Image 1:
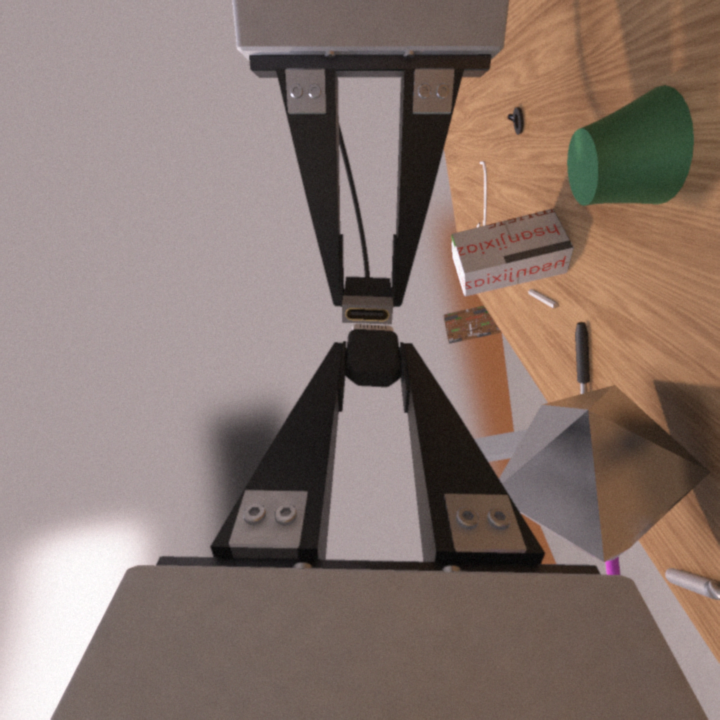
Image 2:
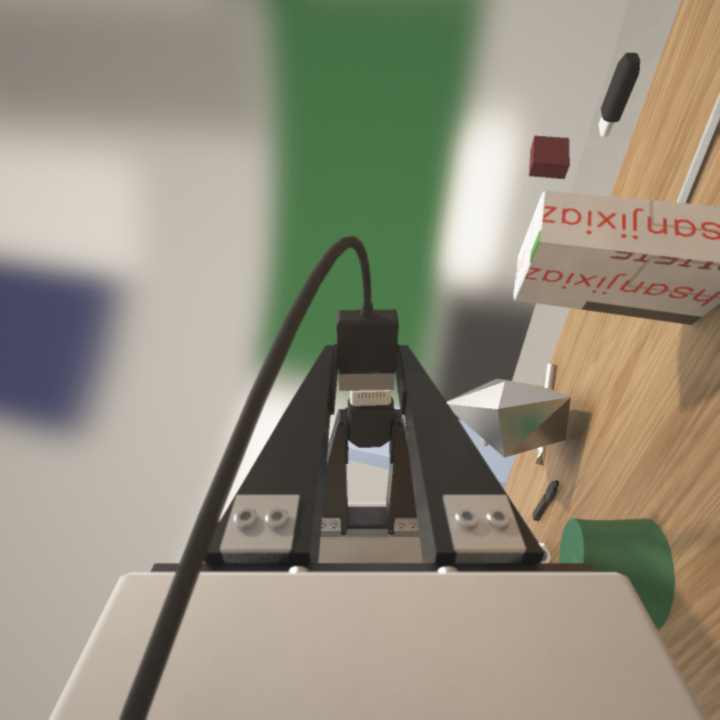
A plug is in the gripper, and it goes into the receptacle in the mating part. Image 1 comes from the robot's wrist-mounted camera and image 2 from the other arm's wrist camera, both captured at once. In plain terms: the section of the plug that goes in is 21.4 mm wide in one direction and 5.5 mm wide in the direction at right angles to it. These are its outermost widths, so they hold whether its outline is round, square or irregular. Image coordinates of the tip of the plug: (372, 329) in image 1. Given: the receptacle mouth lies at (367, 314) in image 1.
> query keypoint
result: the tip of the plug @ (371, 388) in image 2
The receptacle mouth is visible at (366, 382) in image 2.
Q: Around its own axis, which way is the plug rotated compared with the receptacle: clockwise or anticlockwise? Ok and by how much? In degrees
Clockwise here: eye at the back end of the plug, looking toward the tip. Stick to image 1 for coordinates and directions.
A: clockwise, 1°

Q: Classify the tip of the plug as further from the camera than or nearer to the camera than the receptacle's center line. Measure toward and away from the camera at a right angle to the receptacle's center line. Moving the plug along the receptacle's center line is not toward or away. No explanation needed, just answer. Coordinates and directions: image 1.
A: further

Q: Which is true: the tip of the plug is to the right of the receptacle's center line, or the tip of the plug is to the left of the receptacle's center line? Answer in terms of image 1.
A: right

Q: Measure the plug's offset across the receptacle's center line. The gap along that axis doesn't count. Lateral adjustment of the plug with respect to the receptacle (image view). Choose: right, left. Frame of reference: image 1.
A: Left
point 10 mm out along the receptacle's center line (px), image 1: (367, 323)
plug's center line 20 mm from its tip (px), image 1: (372, 349)
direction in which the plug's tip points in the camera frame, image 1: [0.02, -0.54, 0.84]
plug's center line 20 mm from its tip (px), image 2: (370, 414)
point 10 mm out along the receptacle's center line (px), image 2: (365, 396)
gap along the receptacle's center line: 8.2 mm
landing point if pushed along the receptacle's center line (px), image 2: (371, 376)
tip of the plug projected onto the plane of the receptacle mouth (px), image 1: (372, 321)

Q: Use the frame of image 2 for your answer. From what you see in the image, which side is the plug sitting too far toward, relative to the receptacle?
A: The right

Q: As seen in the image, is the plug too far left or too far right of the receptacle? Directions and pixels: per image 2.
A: Too far right

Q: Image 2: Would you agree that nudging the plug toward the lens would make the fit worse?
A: No

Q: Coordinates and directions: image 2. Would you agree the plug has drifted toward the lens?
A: No

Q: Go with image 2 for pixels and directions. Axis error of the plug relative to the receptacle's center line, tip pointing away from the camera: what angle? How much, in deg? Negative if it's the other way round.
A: 0
